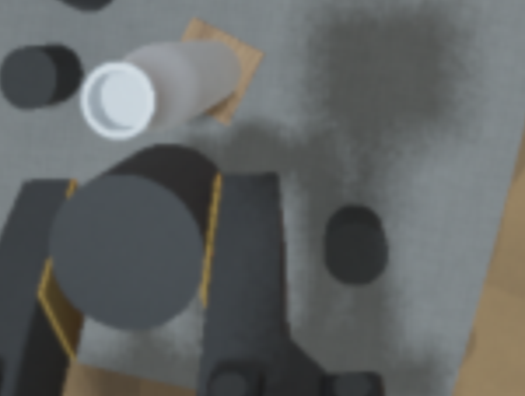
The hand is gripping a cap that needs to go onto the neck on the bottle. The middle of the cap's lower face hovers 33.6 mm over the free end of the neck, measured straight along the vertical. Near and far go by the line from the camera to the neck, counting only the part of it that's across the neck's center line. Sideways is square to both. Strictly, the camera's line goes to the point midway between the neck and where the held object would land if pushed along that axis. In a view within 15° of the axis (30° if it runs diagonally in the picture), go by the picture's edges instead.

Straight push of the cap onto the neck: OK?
No. Shift the cap 24.0 mm toward the top of the picture and 8.3 mm to the far side. Then slide it straight on.
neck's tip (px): (117, 100)
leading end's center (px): (169, 207)
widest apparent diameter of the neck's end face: 77 px
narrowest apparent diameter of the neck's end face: 72 px
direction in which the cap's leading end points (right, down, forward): [0.00, -0.24, 0.97]
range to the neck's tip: 17.9 cm
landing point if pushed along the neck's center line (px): (201, 174)
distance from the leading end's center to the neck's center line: 25.4 mm
